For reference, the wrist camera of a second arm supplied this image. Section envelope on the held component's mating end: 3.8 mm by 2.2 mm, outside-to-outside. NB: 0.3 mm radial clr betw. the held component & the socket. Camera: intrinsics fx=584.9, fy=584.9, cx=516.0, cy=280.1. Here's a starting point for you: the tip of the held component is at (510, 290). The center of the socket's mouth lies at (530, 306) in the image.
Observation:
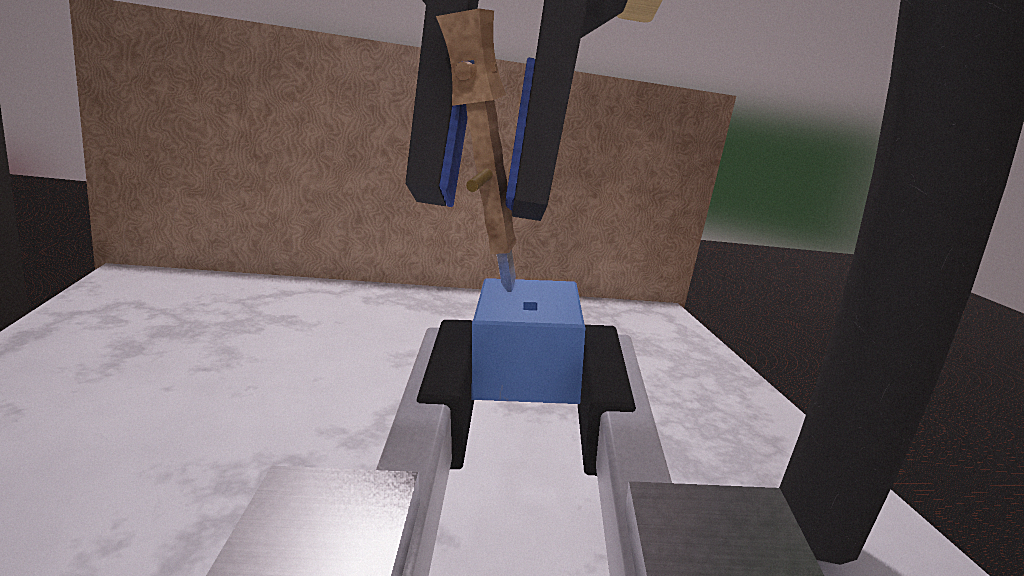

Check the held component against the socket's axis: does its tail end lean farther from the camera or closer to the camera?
closer
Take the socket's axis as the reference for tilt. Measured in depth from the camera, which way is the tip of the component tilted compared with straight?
Away from the camera
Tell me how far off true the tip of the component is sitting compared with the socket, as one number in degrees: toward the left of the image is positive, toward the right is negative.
-10°
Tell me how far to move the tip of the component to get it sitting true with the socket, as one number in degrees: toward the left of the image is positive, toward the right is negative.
10°
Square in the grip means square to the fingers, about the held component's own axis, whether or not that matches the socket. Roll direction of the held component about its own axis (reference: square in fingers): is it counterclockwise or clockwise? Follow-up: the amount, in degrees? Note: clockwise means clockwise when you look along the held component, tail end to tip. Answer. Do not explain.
clockwise, 12°
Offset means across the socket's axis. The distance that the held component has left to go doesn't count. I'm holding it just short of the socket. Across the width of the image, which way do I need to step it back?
To the right.
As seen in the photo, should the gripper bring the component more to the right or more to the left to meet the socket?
It should bring it more to the right.
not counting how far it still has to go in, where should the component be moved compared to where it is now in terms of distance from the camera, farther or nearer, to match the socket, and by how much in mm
nearer, 6.6 mm
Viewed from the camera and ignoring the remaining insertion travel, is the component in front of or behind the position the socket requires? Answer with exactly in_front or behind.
behind
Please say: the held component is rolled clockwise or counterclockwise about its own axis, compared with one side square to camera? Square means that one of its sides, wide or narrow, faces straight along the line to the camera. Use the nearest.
clockwise
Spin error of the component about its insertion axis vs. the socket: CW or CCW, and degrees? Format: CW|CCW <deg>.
CW 12
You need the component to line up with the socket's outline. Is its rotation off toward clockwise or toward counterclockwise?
It's off toward clockwise.
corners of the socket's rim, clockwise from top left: (523, 301), (537, 302), (537, 310), (523, 309)
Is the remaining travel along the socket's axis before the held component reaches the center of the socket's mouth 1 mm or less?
yes
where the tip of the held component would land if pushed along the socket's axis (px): (510, 294)
